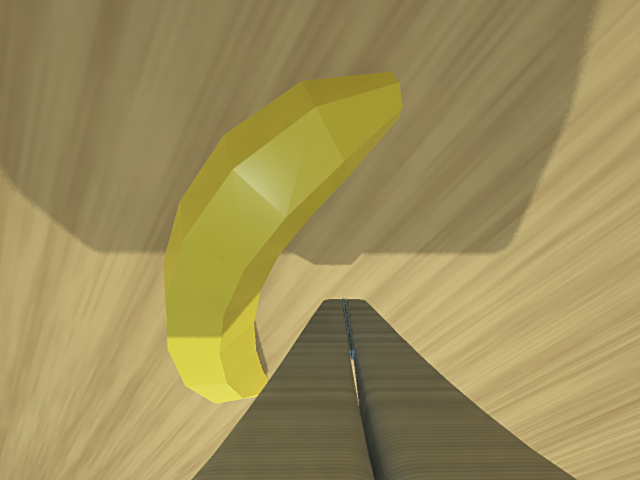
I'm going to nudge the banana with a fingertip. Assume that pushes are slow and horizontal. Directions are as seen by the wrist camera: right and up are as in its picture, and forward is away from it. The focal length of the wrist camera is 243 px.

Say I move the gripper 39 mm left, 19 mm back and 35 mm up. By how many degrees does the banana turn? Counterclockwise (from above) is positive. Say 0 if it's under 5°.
26

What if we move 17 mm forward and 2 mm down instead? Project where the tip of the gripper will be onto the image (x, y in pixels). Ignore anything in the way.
(340, 298)
